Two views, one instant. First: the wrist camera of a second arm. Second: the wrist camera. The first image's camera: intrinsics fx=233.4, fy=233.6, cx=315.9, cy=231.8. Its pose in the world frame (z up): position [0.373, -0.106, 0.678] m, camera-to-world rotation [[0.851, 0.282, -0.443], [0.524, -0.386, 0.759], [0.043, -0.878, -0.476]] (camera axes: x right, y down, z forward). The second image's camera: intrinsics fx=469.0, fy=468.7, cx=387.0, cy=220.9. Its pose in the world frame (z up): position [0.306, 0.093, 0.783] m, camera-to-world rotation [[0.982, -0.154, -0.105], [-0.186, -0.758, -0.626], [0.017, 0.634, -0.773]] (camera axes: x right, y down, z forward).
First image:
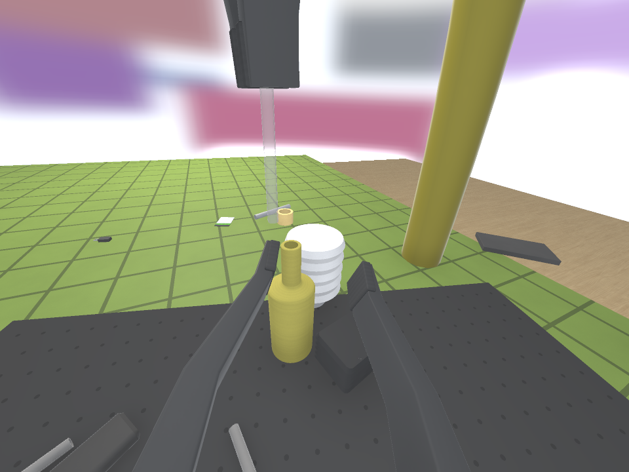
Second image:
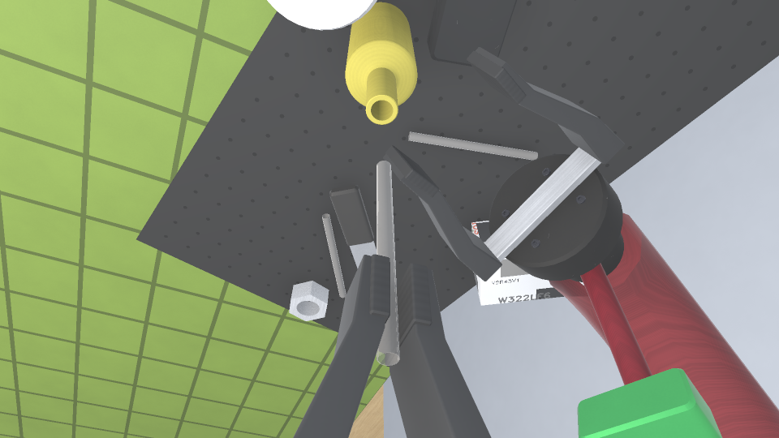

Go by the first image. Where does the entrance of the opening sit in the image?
[291, 244]
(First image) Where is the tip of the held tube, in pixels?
[273, 221]
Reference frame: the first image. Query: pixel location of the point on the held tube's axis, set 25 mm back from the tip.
[271, 179]
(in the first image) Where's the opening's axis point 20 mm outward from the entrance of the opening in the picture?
[290, 218]
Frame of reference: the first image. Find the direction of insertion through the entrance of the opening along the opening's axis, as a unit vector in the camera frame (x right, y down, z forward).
[-0.04, 0.88, 0.48]
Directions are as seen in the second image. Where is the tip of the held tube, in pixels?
[383, 166]
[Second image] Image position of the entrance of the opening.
[382, 110]
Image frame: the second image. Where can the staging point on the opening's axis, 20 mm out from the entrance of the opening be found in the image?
[382, 132]
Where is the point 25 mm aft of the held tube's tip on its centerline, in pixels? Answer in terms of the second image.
[384, 203]
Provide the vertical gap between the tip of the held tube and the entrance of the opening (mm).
23
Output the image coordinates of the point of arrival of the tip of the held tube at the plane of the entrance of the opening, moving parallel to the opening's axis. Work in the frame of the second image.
[383, 139]
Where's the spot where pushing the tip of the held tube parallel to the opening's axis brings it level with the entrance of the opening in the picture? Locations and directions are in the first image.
[274, 253]
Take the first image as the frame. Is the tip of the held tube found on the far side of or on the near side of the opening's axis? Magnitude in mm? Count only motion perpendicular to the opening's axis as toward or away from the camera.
10 mm to the near side
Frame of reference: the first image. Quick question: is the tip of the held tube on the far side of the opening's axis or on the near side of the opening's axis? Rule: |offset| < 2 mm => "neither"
Near side
